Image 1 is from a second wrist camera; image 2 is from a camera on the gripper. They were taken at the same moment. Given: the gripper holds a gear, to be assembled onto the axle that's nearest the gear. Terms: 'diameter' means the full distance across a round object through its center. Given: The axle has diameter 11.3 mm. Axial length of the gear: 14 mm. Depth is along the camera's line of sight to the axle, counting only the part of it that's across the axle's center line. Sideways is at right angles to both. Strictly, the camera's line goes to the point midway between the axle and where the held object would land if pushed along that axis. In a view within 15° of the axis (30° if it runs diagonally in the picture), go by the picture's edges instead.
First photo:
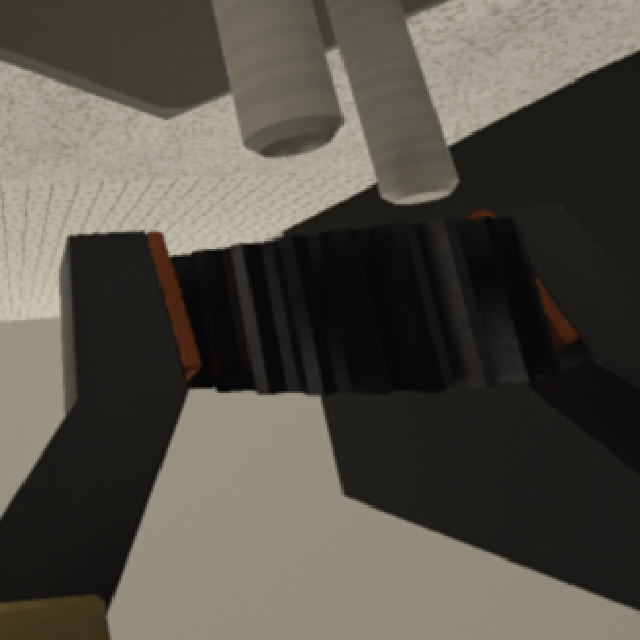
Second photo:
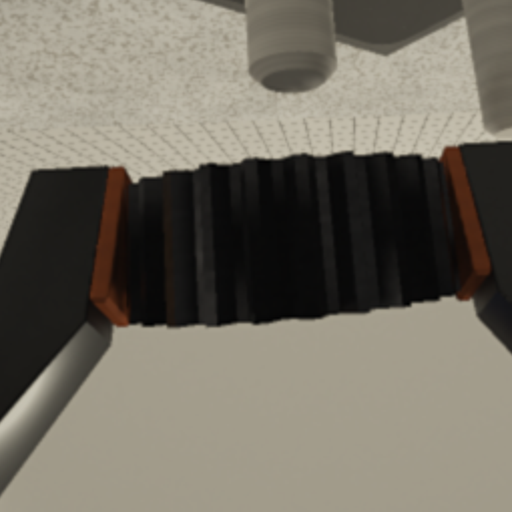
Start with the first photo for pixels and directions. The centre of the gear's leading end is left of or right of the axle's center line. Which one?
Left
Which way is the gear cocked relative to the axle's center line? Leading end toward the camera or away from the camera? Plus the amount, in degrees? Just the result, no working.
Toward, 4.6°
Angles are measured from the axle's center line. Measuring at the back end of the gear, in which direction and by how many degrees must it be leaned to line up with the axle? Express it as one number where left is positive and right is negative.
-1.7°
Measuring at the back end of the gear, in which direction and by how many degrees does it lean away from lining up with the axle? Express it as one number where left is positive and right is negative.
+1.7°
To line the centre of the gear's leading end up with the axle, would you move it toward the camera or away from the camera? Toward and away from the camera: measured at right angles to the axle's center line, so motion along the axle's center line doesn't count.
Away
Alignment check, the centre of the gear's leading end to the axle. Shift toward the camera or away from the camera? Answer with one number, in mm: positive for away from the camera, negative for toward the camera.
1
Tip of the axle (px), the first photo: (295, 146)
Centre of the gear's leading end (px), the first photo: (308, 246)
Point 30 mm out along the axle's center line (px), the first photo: (359, 403)
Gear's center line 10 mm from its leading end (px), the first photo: (327, 334)
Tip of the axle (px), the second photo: (293, 81)
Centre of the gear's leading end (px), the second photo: (287, 180)
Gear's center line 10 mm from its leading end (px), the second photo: (293, 267)
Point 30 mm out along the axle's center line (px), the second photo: (310, 335)
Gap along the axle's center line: 13 mm
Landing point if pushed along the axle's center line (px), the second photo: (281, 81)
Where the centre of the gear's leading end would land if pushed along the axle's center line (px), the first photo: (284, 145)
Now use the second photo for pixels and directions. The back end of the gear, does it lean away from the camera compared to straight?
Yes
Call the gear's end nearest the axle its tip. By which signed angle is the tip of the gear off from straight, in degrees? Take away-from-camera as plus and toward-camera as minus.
-4.8°
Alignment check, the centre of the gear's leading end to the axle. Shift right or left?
Right
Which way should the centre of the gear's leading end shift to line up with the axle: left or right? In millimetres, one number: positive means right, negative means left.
2
